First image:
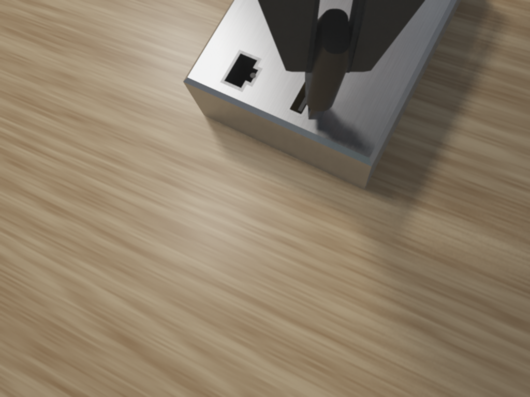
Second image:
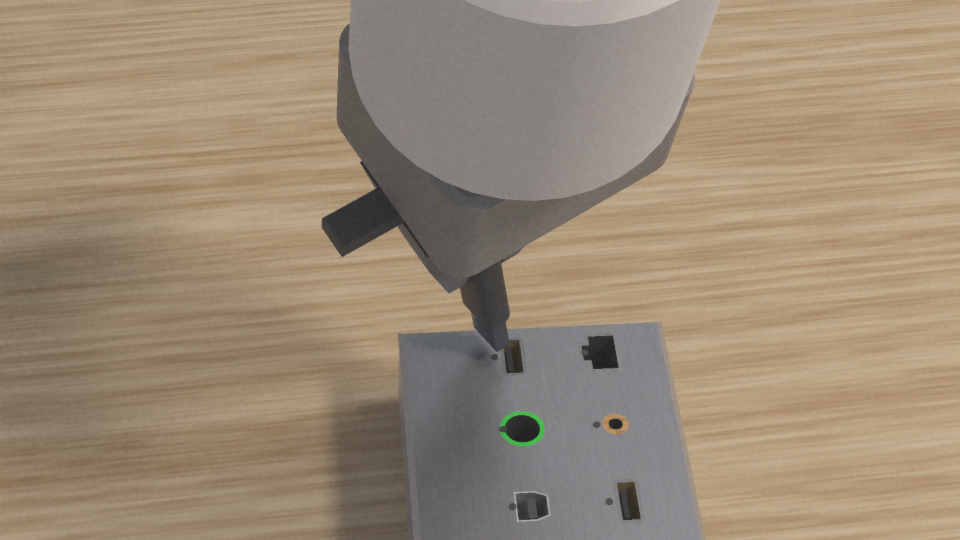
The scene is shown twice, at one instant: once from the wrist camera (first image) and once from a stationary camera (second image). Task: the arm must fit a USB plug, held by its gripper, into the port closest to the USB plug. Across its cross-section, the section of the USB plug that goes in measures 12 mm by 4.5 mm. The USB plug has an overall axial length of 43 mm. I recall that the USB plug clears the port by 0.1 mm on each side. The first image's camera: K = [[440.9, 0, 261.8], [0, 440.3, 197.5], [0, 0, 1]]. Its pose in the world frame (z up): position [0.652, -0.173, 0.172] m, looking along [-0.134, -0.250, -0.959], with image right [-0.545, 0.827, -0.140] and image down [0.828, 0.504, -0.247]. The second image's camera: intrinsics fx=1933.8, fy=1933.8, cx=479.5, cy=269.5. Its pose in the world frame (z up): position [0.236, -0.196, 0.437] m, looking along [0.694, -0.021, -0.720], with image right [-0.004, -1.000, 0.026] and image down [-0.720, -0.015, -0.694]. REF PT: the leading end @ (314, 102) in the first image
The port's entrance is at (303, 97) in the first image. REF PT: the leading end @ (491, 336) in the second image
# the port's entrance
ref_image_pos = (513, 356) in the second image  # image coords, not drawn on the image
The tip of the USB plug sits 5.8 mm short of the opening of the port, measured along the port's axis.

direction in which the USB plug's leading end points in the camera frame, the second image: [0.13, 0.67, 0.73]
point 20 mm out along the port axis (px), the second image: (515, 307)
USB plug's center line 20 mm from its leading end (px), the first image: (322, 75)
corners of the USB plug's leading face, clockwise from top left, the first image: (307, 85), (320, 85), (321, 119), (308, 119)

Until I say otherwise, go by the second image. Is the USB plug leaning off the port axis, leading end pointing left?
no

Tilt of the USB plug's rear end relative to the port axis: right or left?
left
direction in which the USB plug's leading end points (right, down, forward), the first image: [0.00, 0.18, 0.98]

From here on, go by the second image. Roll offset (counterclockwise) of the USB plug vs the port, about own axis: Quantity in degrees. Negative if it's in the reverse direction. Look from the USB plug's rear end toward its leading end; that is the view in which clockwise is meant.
28

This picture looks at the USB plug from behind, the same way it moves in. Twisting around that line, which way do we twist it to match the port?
Clockwise.
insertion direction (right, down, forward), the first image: [0.14, 0.25, 0.96]
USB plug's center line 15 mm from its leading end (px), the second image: (485, 300)
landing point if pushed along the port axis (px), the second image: (491, 350)

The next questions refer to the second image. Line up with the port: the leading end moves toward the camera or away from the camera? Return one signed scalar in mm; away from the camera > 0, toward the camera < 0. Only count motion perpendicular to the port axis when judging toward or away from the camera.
-2

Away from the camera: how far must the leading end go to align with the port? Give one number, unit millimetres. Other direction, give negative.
-2
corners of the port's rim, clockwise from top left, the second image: (502, 340), (519, 339), (523, 372), (506, 373)
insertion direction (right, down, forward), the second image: [-0.03, 0.69, 0.72]
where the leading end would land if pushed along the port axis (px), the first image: (314, 110)

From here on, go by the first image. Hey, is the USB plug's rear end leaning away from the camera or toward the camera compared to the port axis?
toward
